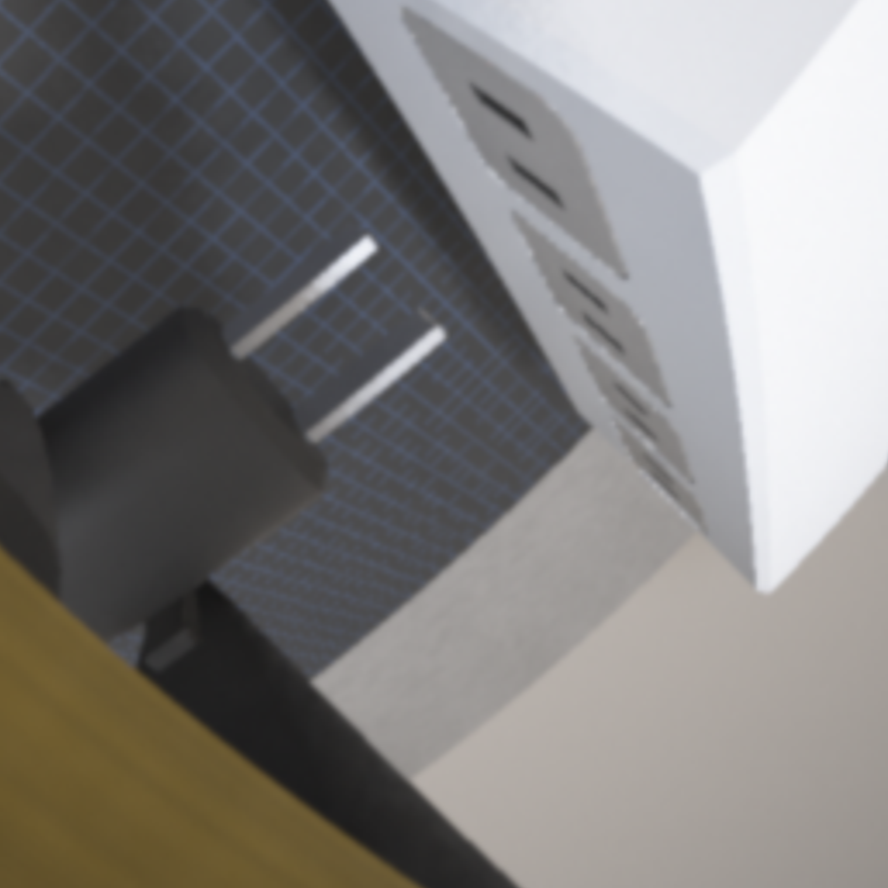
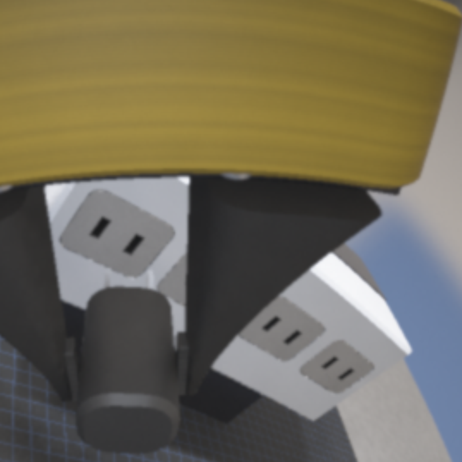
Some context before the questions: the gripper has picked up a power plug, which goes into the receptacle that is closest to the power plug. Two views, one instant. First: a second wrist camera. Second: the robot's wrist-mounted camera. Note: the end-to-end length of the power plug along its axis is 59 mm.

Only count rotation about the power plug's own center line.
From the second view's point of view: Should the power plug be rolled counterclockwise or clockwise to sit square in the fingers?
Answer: Counterclockwise

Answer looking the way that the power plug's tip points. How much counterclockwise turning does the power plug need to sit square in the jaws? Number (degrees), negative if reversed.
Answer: 5.3

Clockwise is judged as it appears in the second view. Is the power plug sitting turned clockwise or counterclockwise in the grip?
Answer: Clockwise
